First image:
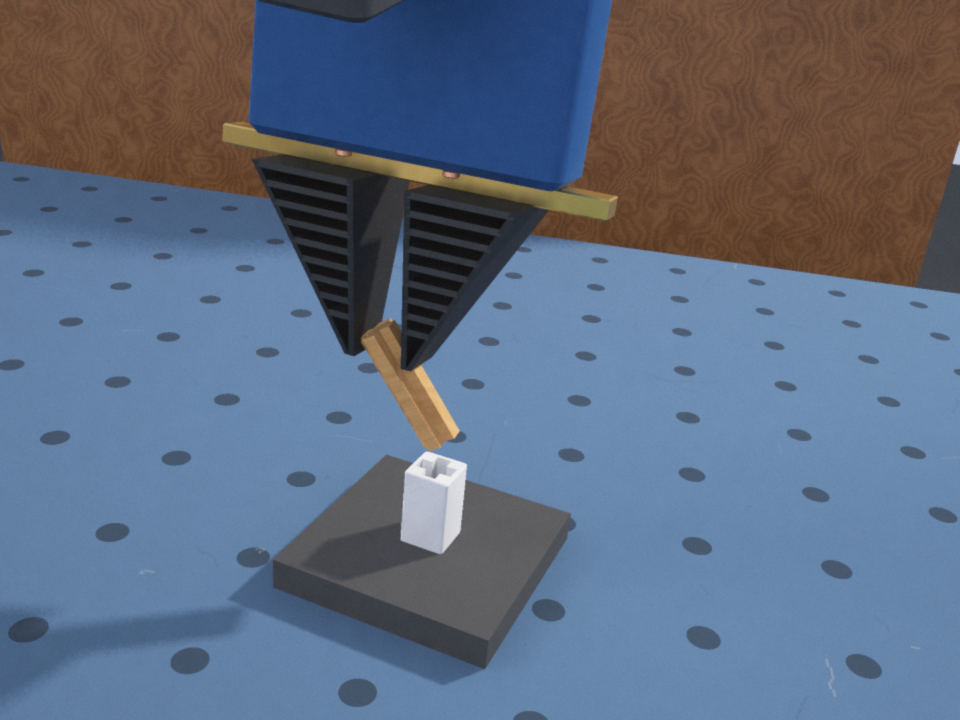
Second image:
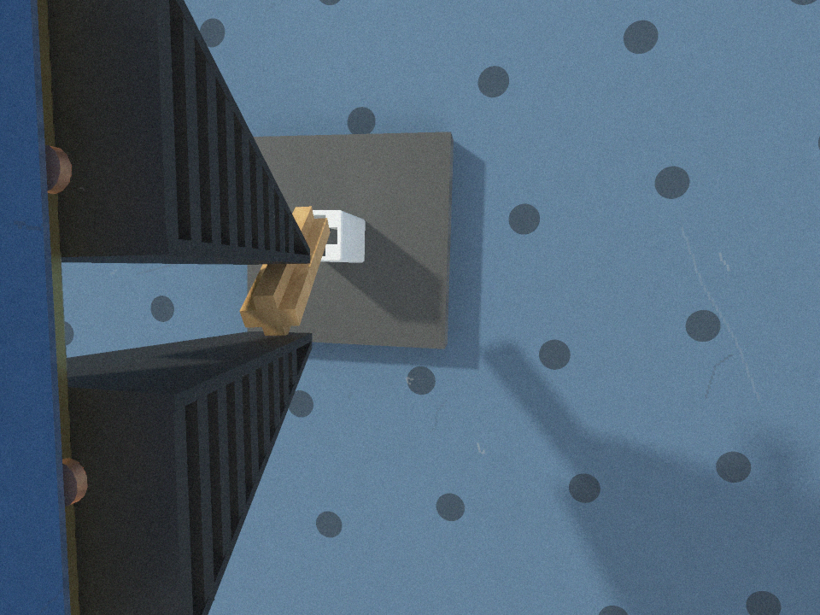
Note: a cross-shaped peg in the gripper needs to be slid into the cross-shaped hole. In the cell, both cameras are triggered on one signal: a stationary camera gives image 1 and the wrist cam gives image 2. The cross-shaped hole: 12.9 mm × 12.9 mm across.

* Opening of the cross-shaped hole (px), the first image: [436, 467]
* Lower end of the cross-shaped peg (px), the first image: [441, 439]
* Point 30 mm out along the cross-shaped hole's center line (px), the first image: [443, 387]
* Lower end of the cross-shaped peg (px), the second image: [307, 226]
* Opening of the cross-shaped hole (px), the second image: [317, 235]
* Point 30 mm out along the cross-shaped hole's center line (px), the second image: [275, 227]
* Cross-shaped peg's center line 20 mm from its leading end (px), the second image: [292, 263]
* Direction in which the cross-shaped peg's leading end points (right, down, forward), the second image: [0.04, -0.60, 0.80]
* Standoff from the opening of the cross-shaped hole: 12.3 mm
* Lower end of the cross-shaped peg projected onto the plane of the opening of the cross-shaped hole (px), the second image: [322, 229]
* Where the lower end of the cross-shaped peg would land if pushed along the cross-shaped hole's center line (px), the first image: [439, 471]
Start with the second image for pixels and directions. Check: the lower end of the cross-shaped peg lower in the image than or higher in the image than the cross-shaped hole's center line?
Higher
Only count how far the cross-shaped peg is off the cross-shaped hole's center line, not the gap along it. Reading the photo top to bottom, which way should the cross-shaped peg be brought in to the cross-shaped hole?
Toward the bottom
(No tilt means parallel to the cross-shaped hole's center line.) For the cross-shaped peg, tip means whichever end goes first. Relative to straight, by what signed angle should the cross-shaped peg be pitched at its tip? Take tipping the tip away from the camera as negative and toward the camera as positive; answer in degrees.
+15°
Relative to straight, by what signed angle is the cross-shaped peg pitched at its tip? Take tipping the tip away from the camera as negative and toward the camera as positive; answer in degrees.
-15°
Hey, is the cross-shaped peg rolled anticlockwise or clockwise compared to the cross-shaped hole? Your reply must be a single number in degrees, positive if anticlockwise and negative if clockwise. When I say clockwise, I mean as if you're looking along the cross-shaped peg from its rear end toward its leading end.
2
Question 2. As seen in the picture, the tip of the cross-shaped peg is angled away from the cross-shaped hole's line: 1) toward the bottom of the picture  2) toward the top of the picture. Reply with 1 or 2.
2
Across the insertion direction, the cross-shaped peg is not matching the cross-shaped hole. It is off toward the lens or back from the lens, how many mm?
Toward the lens, 1.3 mm.
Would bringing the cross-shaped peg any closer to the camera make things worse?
Yes
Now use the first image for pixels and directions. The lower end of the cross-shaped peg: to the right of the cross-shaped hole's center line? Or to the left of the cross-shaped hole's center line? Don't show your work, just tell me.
Right
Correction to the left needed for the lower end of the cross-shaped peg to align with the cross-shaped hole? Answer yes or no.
Yes
